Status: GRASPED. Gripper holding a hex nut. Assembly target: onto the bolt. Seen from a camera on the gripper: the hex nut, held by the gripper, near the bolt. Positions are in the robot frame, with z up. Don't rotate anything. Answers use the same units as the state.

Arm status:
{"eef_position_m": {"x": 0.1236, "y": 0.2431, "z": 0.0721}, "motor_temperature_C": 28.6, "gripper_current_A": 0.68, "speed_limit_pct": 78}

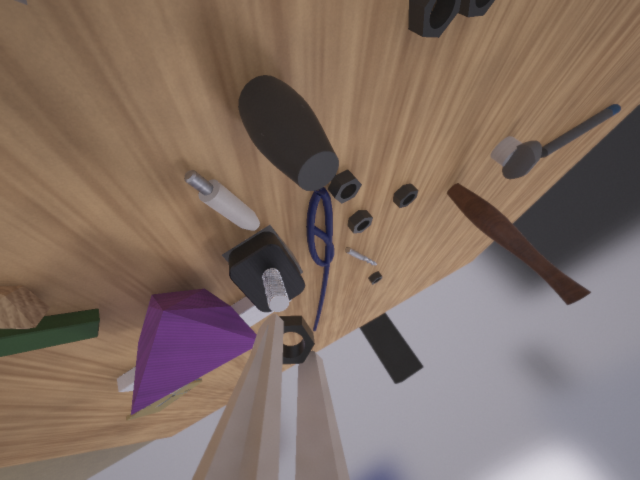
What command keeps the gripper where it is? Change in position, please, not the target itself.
{"x": 0.0000, "y": 0.0000, "z": 0.0000}

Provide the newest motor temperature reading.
28.6 C
